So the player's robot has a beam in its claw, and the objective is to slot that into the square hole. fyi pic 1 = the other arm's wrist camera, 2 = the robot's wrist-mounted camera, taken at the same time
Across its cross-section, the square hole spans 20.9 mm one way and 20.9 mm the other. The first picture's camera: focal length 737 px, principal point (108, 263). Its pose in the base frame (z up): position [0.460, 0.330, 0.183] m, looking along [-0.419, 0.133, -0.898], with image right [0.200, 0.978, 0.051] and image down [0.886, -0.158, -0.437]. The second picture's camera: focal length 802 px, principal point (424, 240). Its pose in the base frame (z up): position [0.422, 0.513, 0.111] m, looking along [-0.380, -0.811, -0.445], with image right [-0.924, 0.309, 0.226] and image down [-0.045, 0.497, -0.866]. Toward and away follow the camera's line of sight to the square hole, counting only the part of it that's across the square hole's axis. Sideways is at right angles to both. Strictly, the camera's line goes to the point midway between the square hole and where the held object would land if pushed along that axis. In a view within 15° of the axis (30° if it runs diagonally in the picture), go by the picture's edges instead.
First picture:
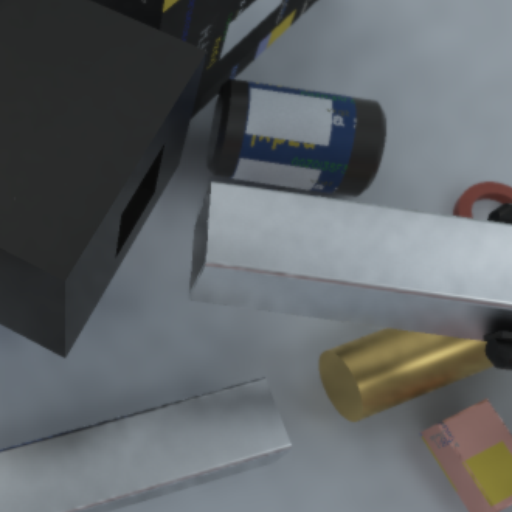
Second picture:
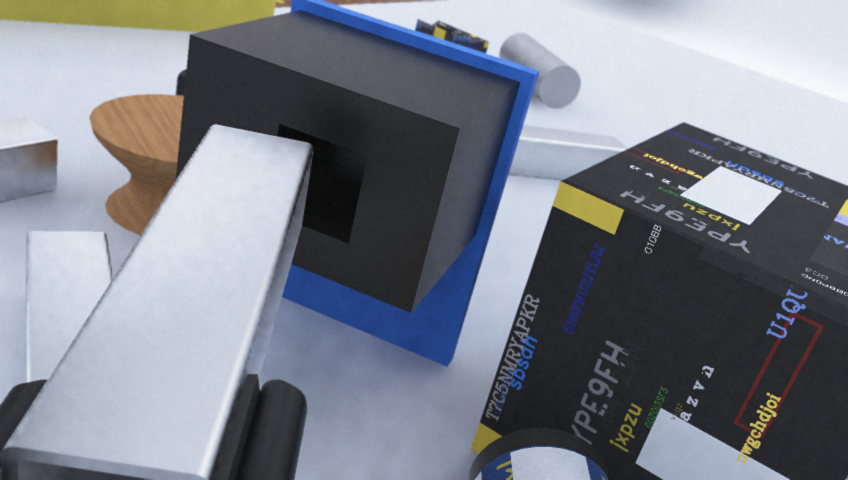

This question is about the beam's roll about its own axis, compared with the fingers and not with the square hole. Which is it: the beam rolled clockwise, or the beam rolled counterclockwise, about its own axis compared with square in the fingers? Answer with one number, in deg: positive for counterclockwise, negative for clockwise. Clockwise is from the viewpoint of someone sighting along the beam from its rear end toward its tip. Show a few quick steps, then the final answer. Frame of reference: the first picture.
Across its tip, its midline runs from (196, 284) to (202, 201)
Square in the fingers, that would run from (194, 287) to (204, 198)
So it's rolled about 12° clockwise
Answer: -12
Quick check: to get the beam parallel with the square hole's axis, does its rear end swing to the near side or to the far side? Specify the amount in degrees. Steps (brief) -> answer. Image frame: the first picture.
If it were straight, the beam would be seen about 86° from end-on
It's seen about 98° from end-on
Its rear end leans 98 - 86 = 12° to the far side, so its tip points to the near side
Answer: 12° to the near side
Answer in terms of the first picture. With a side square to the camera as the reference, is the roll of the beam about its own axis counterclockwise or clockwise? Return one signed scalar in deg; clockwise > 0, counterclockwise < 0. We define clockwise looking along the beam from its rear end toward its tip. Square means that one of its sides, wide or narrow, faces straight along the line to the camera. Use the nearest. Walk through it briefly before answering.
Across its tip, its midline runs from (196, 284) to (202, 201)
Square to the camera, that would run from (192, 288) to (206, 195)
So it's rolled about 28° clockwise
Answer: 28
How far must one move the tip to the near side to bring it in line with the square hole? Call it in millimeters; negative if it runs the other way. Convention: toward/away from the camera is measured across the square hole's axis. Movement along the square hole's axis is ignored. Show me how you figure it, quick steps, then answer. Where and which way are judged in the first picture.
The first picture: tip at (199, 242), square hole at (139, 202)
The second picture: tip at (256, 180), square hole at (314, 184)
Let g be the gap along the axis, d the offset away from the first picture's camera, and s the offset downward in the first picture
s ≈ 2.1 mm
In the first picture it looks 15.2 mm out along the axis: 0.99 g + 0.16 d = 15.2
In the second picture it looks -6.6 mm across the axis (down is positive): 0.95 d - 0.32 s = -6.6
Solving: g = 16.4 mm, d = -6.2 mm
Answer: -6.2
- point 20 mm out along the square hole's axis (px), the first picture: (219, 241)
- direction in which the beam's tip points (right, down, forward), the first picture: [-0.99, -0.14, -0.03]
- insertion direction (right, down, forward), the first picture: [-0.88, -0.44, 0.16]
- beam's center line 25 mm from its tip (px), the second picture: (229, 243)
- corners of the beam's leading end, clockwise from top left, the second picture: (209, 123), (314, 143), (300, 233), (201, 215)
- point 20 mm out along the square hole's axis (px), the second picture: (265, 215)
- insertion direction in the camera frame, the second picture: [0.35, -0.36, 0.87]
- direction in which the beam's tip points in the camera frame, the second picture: [0.00, -0.49, 0.87]
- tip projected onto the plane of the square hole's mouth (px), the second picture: (297, 158)
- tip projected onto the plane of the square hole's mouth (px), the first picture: (131, 209)
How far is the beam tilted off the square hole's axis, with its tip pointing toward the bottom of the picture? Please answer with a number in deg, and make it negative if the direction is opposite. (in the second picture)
-17
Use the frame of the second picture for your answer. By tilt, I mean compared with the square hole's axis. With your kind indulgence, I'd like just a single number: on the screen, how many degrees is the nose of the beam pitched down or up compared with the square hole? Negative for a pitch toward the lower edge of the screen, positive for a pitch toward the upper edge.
+17°
